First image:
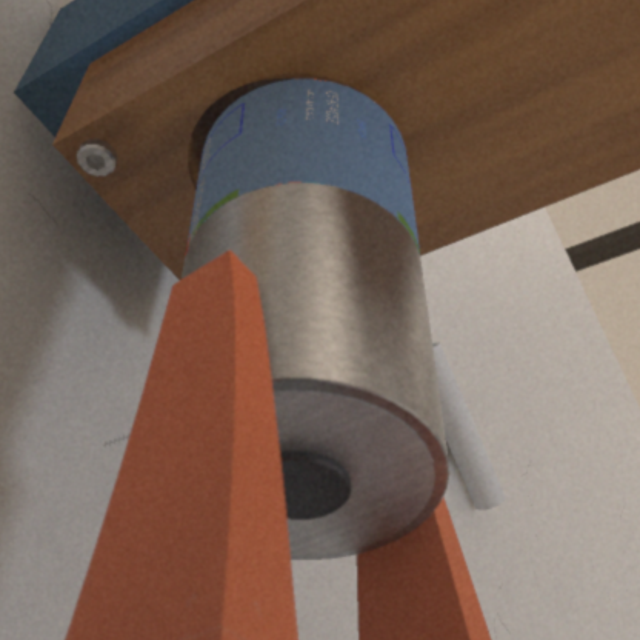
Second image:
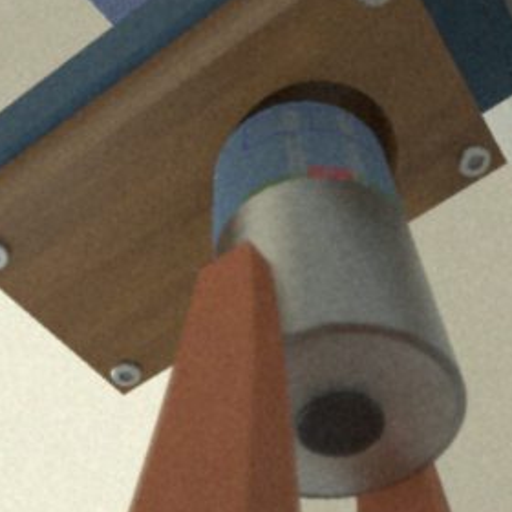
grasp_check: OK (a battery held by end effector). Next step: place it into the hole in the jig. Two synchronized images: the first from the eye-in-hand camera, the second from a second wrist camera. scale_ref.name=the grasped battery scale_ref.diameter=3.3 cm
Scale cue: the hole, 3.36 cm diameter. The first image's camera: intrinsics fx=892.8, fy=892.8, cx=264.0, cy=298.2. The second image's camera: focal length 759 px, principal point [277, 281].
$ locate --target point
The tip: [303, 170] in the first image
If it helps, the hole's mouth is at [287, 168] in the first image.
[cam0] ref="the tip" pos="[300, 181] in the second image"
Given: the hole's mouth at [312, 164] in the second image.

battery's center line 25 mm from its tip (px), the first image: [302, 270]
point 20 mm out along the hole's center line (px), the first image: [277, 247]
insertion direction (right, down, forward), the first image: [0.10, -0.70, 0.71]
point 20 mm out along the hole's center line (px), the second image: [330, 216]
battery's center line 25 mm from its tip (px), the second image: [312, 257]
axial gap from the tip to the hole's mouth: 3.0 mm
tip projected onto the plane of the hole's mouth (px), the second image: [298, 174]
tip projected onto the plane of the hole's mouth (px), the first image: [305, 159]

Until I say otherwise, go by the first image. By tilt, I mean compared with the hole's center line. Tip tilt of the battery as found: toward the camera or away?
As found, the tip is tilted 3° away from the camera.

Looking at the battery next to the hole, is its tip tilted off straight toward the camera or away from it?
Its tip is tilted off away from the camera.

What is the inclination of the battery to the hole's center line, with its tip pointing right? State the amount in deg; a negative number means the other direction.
-3

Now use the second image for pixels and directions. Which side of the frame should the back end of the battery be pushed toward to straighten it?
Right

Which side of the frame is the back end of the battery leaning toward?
Left

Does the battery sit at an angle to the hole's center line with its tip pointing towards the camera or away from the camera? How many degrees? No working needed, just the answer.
1° towards
